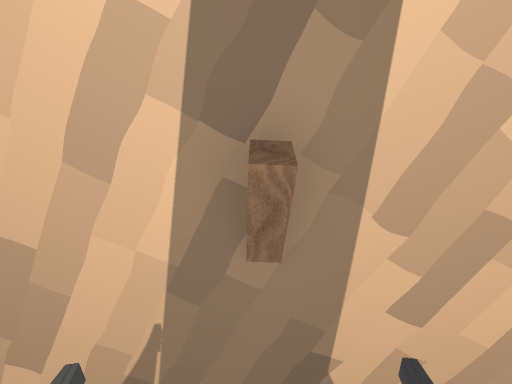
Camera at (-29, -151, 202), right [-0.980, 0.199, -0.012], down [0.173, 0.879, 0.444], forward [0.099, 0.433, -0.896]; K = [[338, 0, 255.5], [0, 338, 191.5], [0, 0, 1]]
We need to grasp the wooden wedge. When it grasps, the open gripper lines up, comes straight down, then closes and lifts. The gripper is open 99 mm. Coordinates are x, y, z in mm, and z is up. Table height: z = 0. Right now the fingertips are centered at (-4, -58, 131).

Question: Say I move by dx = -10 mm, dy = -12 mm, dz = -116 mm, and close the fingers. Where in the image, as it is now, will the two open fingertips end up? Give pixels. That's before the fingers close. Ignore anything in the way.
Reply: (180, 179) and (345, 174)

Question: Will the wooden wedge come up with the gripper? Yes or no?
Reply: Yes

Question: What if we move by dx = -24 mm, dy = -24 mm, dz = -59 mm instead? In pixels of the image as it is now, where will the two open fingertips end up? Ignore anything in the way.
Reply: (173, 203) and (404, 196)

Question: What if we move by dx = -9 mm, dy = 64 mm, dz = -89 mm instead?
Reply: (204, 305) and (362, 302)

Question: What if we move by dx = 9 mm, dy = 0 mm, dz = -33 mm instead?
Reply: (100, 299) and (346, 293)
